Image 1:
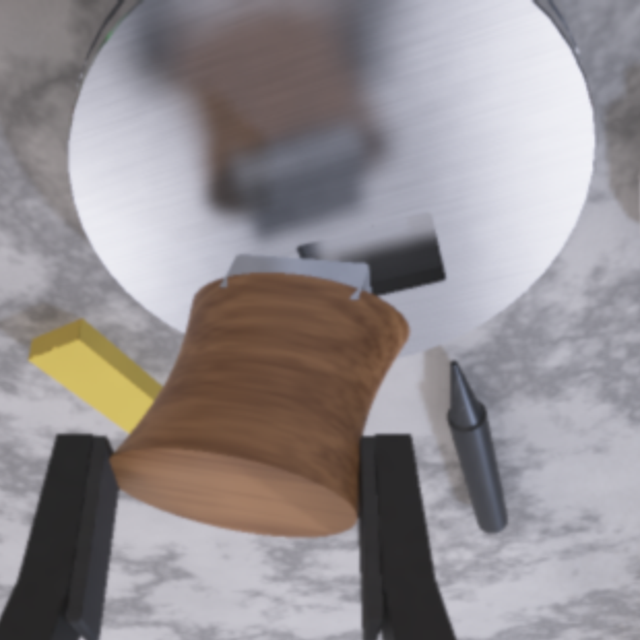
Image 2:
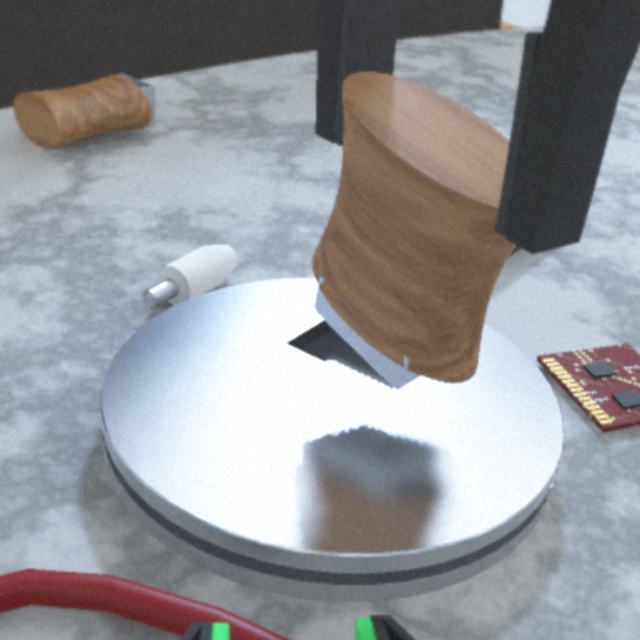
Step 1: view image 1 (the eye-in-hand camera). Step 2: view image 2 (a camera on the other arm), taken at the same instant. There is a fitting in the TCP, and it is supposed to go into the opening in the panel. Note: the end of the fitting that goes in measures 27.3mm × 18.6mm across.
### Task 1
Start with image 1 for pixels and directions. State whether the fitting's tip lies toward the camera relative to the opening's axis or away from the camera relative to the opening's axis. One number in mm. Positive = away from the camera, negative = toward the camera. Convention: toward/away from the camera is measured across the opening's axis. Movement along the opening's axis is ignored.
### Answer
-6.5
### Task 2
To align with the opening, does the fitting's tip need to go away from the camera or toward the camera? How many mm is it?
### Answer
6.5 mm away
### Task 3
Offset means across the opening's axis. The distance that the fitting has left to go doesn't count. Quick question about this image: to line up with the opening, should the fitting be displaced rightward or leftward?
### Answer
It should be displaced rightward.
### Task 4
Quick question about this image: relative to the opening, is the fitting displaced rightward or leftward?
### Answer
It's displaced leftward.
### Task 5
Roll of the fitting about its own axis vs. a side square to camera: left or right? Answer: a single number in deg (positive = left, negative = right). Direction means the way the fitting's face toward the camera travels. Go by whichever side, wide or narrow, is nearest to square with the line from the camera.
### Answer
24
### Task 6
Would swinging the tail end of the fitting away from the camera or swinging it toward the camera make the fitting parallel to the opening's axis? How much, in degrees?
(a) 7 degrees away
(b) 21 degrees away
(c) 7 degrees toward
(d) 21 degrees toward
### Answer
a
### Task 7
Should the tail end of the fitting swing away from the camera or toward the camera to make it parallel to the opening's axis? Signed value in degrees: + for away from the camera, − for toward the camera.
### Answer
7
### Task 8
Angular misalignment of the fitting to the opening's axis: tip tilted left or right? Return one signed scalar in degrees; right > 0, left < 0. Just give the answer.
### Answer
15
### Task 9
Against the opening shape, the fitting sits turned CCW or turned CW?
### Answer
CW
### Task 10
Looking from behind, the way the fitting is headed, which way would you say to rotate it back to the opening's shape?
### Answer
Counterclockwise.
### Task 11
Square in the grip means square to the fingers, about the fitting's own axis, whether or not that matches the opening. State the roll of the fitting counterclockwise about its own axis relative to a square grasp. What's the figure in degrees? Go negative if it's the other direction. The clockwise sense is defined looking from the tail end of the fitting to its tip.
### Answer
7
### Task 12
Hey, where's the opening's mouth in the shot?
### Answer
(373, 263)
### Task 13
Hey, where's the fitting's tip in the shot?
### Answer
(307, 294)
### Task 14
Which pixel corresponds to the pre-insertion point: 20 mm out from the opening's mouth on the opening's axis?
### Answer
(377, 335)
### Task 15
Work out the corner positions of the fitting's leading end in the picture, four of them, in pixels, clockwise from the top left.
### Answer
(241, 253), (367, 263), (371, 333), (255, 320)
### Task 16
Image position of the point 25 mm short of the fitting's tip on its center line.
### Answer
(272, 381)
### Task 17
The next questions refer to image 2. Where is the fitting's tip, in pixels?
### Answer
(385, 333)
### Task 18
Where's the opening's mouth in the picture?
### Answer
(359, 349)
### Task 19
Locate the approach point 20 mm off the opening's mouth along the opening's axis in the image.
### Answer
(368, 274)
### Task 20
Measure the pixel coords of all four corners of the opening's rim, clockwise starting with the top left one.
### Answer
(284, 343), (335, 312), (434, 356), (387, 392)
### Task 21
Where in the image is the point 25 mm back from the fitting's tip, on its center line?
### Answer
(410, 247)
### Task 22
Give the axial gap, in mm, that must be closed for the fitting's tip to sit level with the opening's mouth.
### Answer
13.9 mm
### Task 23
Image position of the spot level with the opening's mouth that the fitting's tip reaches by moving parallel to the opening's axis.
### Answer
(378, 386)
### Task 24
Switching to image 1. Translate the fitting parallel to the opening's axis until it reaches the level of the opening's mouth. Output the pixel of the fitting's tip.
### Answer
(307, 245)
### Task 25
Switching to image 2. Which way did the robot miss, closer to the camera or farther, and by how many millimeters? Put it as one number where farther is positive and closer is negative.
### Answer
-14.6 mm
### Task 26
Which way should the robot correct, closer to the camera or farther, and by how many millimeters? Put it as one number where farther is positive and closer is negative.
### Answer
+14.6 mm
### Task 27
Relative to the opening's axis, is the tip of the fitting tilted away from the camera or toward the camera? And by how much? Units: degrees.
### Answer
16 degrees away
